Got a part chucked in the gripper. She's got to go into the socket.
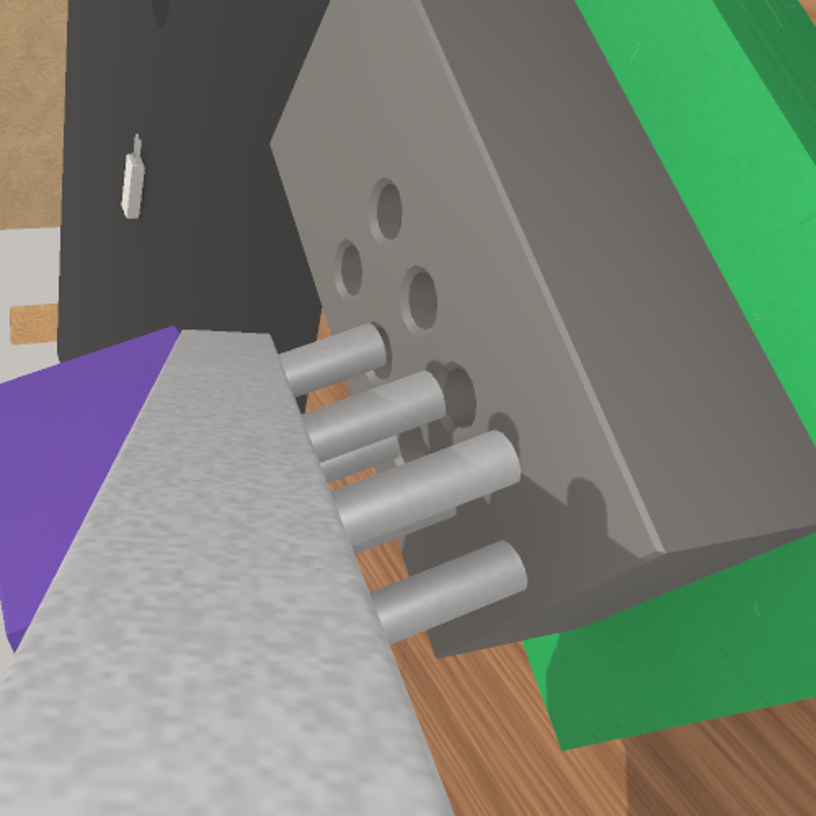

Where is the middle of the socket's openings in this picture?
[395, 328]
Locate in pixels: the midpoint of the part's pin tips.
[438, 446]
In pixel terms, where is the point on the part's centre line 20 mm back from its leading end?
[248, 517]
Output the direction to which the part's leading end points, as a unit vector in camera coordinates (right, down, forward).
[0.93, -0.32, 0.16]
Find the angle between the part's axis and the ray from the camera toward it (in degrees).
69.2
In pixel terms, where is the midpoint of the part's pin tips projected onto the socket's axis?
[354, 332]
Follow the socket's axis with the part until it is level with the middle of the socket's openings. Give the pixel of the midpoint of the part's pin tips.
[485, 439]
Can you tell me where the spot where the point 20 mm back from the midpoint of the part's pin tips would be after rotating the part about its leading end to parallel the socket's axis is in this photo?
[246, 472]
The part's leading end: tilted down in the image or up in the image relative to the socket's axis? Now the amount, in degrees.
12.8° up
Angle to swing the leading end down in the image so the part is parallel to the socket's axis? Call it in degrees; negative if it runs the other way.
12.8
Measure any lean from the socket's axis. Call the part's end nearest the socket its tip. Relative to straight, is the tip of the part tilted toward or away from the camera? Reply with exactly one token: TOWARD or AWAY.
TOWARD
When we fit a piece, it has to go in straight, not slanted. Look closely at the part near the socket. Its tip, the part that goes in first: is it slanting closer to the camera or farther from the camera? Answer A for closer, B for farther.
A
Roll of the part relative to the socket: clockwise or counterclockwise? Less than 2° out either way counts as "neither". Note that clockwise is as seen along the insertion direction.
counterclockwise
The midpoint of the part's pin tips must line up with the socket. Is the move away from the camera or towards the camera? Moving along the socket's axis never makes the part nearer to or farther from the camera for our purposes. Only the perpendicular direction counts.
away
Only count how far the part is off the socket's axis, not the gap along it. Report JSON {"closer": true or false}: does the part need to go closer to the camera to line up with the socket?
{"closer": false}
